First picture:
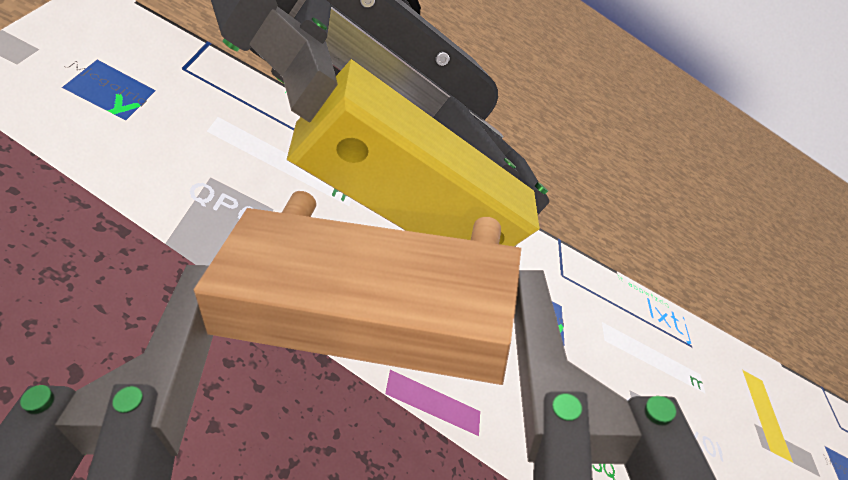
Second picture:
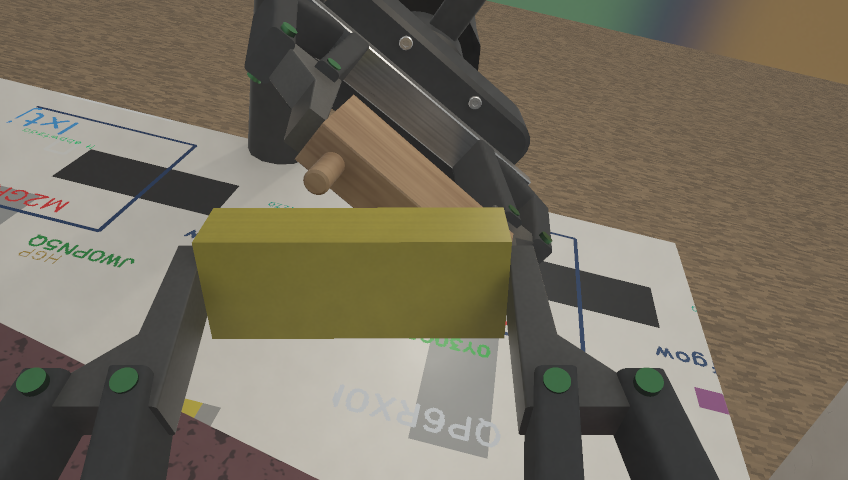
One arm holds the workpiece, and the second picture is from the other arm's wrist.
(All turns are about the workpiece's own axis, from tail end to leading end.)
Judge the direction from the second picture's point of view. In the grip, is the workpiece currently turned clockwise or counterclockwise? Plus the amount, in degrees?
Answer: counterclockwise, 1.5 degrees

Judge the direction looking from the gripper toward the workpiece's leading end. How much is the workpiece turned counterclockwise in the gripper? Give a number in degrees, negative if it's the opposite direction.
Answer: -1.5

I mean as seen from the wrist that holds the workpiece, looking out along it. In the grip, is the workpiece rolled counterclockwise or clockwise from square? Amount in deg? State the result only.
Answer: clockwise, 1.5 degrees

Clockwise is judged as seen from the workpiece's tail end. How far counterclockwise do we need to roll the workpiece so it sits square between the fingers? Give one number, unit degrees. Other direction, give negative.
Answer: 1.5
